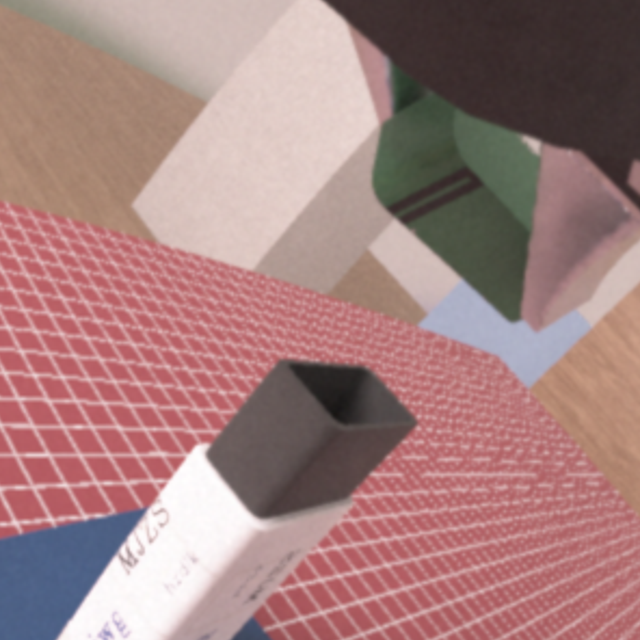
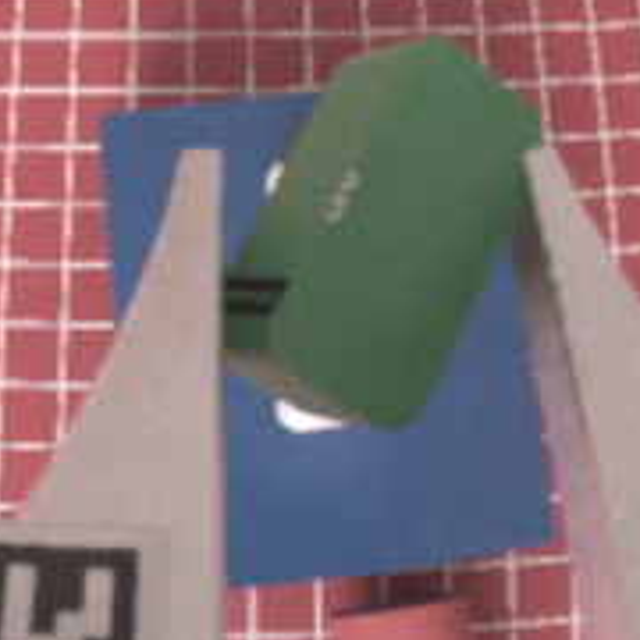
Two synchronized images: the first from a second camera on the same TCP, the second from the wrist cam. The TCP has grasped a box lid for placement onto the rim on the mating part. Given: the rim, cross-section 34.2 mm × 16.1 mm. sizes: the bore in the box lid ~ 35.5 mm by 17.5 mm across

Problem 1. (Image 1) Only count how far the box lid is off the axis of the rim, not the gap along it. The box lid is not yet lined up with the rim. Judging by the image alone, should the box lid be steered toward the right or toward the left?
Toward the right
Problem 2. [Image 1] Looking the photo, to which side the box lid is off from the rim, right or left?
Left
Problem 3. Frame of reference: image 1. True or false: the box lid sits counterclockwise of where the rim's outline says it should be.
False.
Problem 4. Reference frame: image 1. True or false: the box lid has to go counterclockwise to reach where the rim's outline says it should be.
True.
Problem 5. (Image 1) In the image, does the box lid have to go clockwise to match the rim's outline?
No.
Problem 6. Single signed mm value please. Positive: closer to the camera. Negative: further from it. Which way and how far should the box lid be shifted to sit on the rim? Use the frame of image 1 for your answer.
-3.0
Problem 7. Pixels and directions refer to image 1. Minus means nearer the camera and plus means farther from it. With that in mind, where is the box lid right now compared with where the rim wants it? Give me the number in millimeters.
-3.0 mm
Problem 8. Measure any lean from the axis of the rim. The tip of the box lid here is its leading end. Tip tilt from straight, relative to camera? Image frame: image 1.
23° away from the camera.
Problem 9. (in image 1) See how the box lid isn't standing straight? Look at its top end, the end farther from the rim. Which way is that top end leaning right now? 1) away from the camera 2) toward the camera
2
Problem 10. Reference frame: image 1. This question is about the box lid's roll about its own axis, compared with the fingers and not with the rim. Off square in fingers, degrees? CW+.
+31°
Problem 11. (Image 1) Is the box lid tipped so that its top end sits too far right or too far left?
right
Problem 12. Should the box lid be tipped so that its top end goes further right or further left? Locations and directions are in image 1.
left
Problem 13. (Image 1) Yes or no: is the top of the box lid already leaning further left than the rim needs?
no
